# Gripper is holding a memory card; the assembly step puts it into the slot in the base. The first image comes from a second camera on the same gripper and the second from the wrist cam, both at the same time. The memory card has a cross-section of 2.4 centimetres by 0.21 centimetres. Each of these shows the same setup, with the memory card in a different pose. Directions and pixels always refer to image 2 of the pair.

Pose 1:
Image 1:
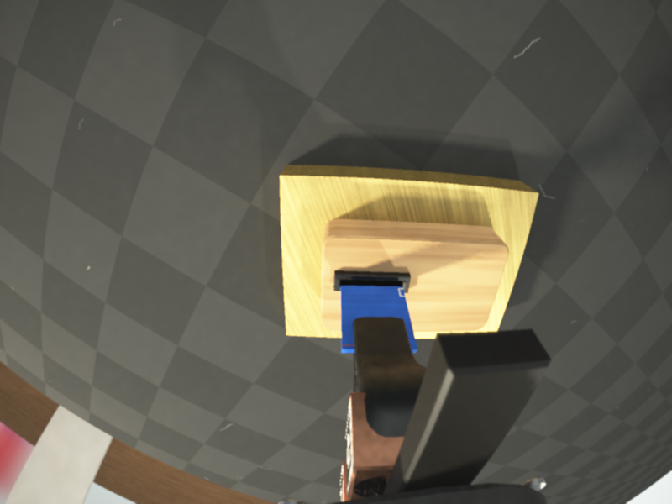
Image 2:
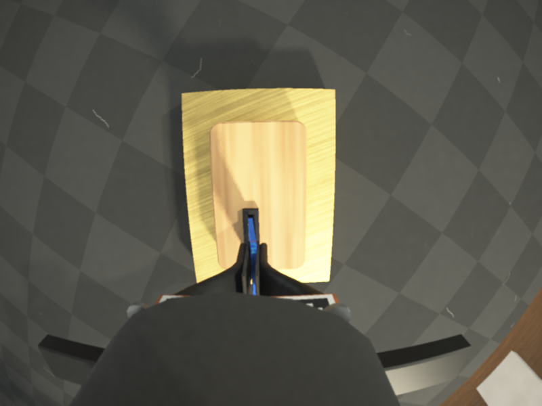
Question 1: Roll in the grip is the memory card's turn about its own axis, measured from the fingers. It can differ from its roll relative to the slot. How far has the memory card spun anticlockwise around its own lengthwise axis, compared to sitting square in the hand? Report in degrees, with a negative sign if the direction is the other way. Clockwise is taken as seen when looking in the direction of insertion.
0

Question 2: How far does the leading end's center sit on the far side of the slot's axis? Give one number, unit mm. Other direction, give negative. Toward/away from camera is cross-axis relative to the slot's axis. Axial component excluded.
0.4

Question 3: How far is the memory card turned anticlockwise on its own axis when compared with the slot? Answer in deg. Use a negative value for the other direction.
0
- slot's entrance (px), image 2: (251, 238)

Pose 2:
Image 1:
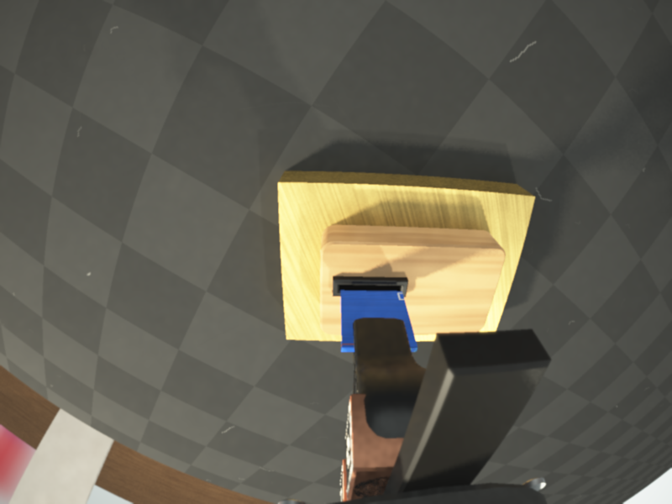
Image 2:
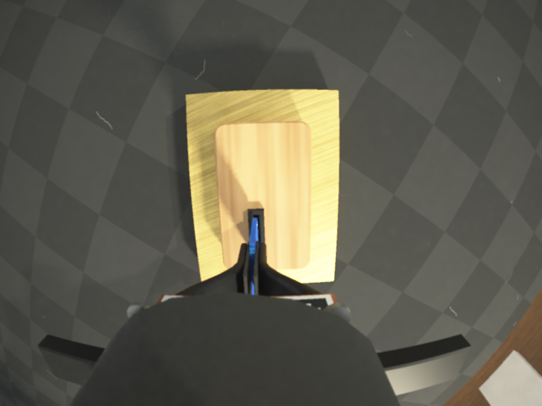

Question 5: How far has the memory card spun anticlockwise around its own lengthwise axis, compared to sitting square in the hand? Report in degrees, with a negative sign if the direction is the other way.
0

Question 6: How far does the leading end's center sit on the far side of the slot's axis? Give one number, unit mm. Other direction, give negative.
-0.1

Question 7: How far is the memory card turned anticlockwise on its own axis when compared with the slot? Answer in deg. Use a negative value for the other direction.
0
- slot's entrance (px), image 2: (256, 239)

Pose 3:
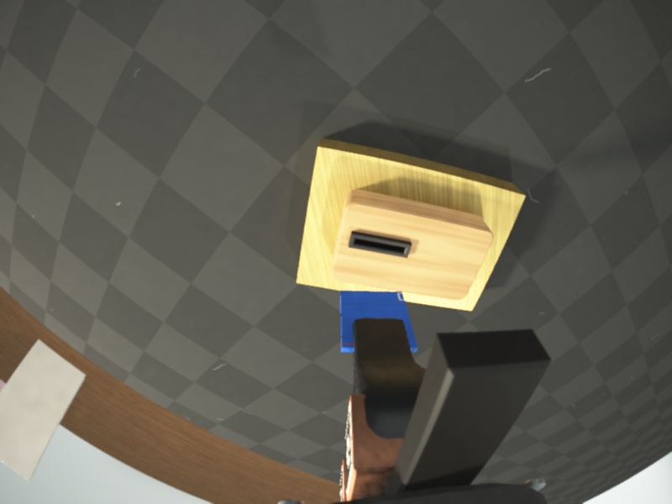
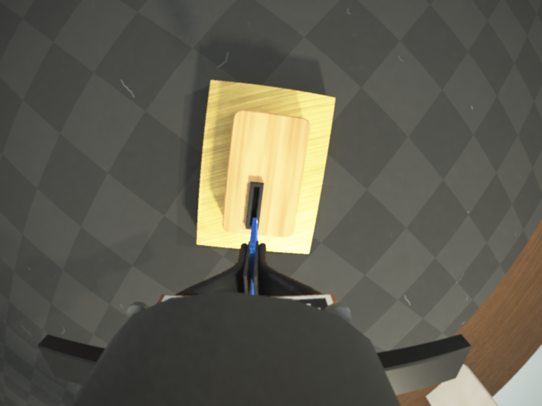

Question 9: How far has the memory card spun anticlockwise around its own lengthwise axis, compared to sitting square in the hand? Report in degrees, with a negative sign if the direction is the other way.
0

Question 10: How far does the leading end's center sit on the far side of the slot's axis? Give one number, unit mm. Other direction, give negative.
5.8

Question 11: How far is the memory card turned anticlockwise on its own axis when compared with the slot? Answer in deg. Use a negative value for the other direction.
8
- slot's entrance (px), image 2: (254, 207)
